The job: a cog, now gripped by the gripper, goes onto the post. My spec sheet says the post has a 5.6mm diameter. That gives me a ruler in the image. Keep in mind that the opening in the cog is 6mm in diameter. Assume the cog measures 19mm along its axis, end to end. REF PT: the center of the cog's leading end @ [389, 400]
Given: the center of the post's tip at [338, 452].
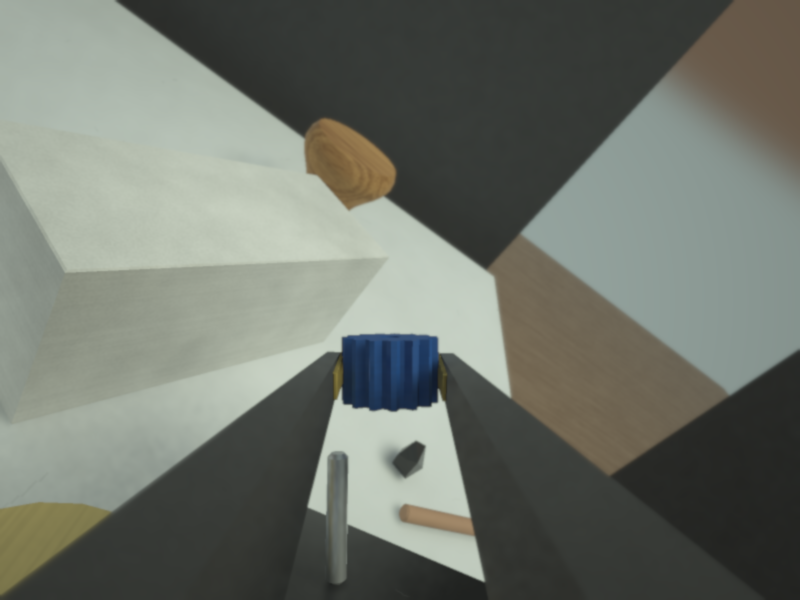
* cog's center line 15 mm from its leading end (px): [390, 349]
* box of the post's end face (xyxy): [331, 450, 344, 454]
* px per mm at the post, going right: 3.8
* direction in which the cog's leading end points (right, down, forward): [0.00, 1.00, 0.00]
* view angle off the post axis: 74 deg
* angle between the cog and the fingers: 99 deg
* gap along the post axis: 11.4 mm
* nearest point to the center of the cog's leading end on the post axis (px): [338, 409]
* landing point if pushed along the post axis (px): [389, 439]
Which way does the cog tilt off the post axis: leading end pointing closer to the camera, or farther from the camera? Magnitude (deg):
farther, 2 deg
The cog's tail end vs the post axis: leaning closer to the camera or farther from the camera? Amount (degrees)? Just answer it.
closer, 2 deg
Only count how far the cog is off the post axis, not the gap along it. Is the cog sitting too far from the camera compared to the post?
Yes
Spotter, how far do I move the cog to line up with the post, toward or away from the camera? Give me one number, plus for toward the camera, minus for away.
+13.5 mm
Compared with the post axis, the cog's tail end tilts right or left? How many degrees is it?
left, 1 deg
